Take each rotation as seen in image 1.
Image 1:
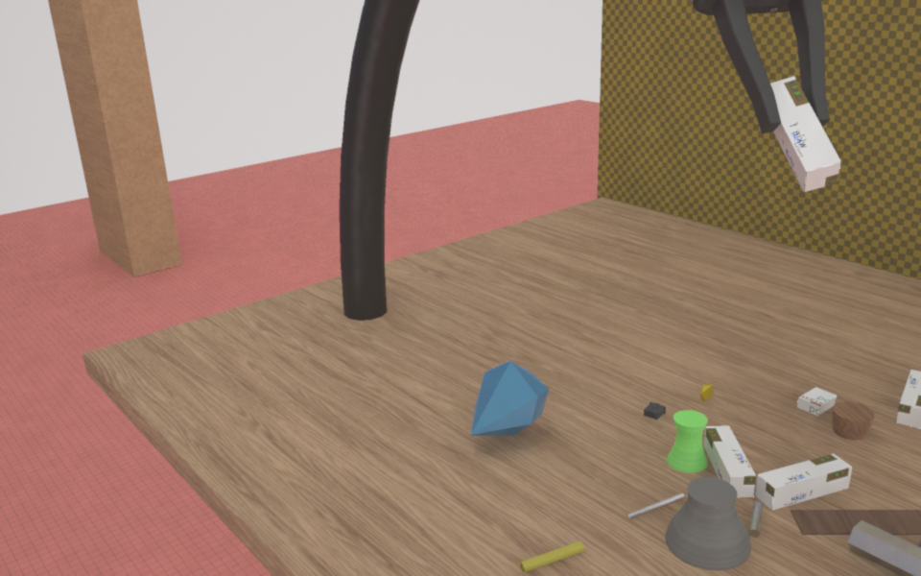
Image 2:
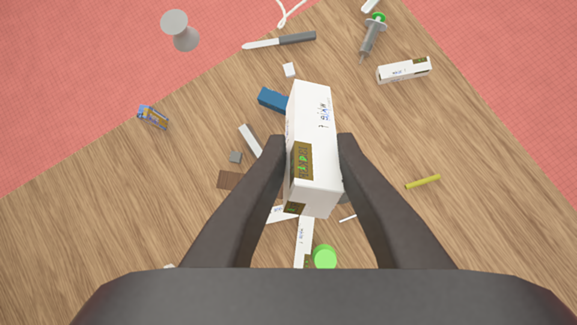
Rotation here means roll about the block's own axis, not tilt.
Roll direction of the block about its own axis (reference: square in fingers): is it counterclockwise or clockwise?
Counterclockwise
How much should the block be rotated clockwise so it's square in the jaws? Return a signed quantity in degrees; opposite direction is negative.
18
